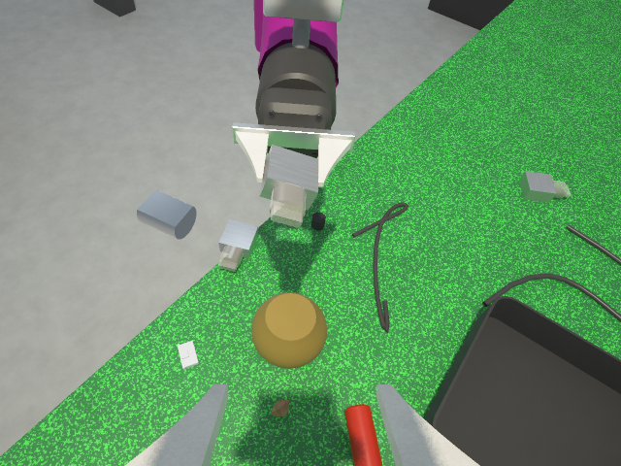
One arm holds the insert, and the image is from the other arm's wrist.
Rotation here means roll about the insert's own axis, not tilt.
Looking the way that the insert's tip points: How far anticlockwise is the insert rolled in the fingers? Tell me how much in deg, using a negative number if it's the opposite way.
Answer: 17
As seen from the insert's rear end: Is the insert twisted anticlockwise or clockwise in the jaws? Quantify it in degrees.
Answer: Anticlockwise, 17°
